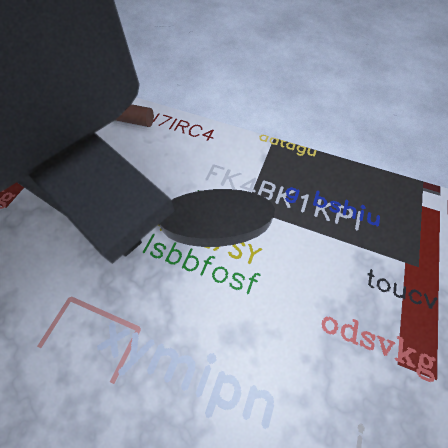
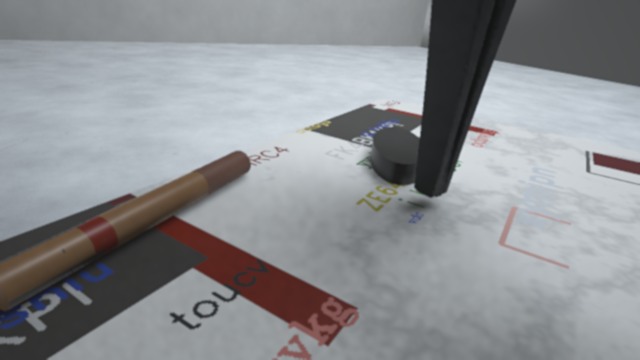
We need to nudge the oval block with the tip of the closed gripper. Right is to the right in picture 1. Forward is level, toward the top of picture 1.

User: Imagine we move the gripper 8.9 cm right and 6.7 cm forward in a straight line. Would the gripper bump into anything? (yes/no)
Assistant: yes
